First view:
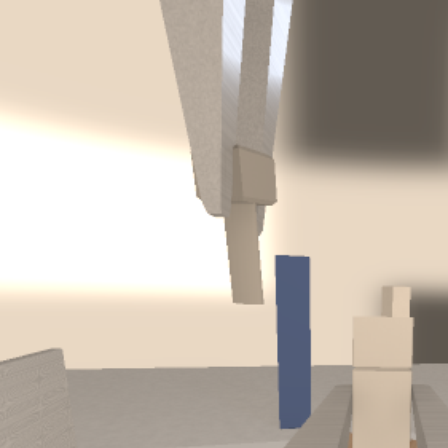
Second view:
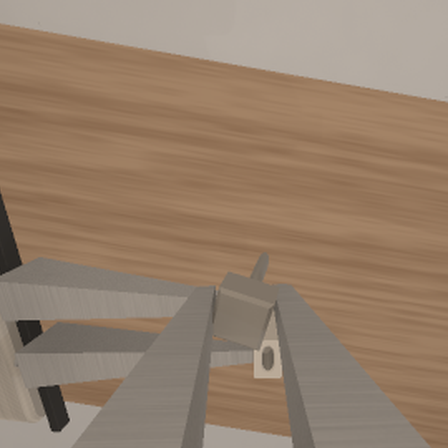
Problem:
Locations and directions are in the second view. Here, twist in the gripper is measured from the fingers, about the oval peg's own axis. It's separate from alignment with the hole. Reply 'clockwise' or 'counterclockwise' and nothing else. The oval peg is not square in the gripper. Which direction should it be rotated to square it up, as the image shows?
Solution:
counterclockwise
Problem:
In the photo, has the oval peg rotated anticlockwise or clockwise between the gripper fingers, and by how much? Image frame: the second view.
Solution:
It has rotated 16° clockwise between the fingers.
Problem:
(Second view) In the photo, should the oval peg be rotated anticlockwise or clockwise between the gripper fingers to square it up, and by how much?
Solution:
It should be rotated 16° anticlockwise between the fingers.
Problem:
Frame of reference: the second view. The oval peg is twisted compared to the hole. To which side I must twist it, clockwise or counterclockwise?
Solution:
Counterclockwise
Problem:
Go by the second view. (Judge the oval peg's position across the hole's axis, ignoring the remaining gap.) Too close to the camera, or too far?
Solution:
Too close.
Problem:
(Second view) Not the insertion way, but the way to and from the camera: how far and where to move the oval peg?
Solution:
38 mm farther from the camera
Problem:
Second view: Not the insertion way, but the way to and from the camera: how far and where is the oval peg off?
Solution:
38 mm too close to the camera
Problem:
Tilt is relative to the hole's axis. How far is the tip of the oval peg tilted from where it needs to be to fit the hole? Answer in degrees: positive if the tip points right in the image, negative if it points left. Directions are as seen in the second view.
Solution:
+11°
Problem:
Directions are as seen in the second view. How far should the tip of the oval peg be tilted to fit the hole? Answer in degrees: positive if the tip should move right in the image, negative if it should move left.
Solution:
-11°
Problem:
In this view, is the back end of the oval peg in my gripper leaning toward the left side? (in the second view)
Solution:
Yes
